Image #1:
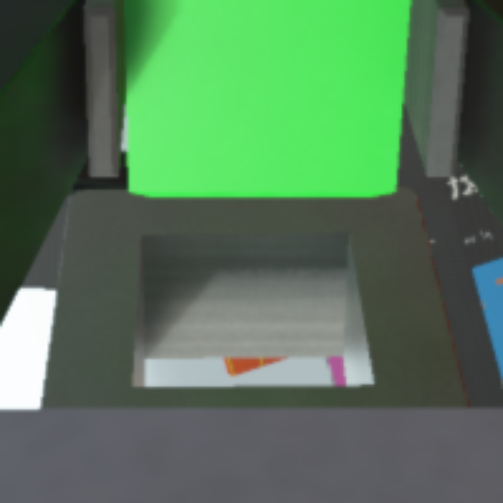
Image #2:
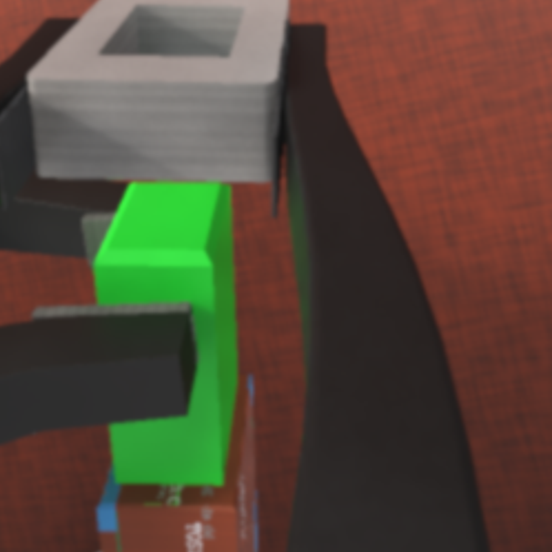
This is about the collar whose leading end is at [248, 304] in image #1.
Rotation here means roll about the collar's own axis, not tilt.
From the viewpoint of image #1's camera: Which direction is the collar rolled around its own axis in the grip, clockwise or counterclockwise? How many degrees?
0°
